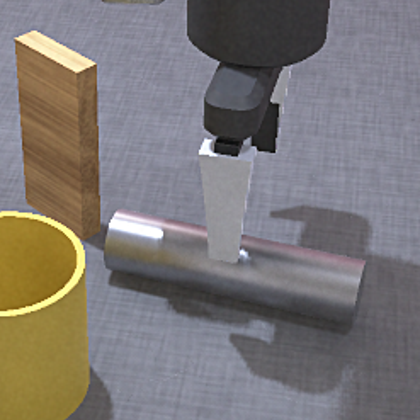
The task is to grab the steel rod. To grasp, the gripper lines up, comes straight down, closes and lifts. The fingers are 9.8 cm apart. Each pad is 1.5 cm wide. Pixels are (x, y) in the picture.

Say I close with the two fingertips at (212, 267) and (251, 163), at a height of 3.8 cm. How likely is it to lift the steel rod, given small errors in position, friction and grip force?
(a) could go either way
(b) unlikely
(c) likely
b
